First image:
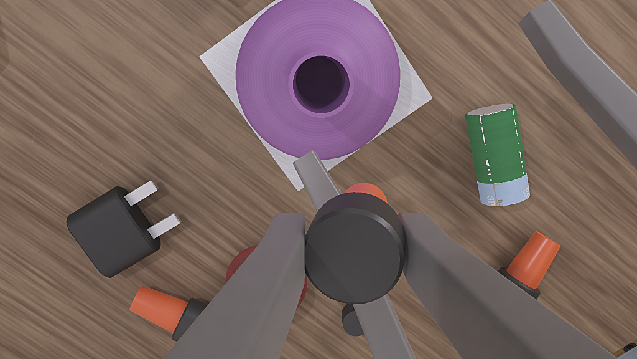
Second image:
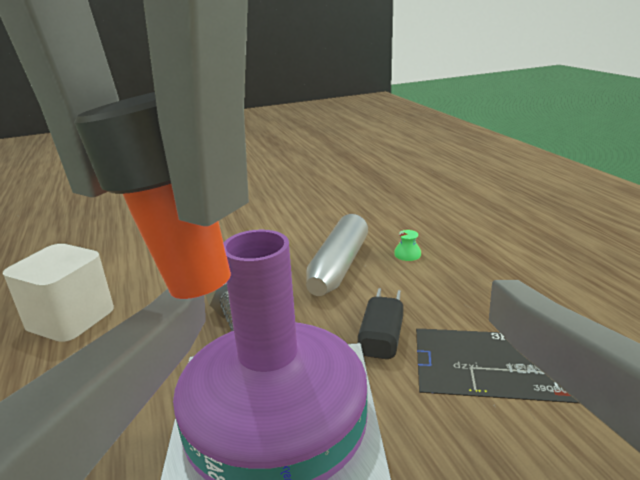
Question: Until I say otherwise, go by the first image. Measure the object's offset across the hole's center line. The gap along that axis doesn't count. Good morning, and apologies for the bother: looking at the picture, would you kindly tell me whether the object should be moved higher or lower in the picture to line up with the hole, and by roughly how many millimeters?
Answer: Higher, by 38 mm

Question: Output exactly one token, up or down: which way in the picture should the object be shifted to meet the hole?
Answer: up

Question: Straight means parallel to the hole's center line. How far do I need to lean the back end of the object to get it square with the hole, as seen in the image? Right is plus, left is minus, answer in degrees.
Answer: 10°

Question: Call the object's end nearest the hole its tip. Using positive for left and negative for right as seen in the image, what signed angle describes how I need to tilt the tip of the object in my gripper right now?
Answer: 10°

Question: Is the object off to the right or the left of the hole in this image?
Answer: The right

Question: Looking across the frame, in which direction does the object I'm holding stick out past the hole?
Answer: To the right.

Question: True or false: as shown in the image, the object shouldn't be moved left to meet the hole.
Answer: False

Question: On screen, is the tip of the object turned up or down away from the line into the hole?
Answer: up

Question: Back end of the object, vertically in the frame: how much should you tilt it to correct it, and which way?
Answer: 2°, up

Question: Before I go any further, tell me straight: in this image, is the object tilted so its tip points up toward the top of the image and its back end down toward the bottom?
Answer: Yes
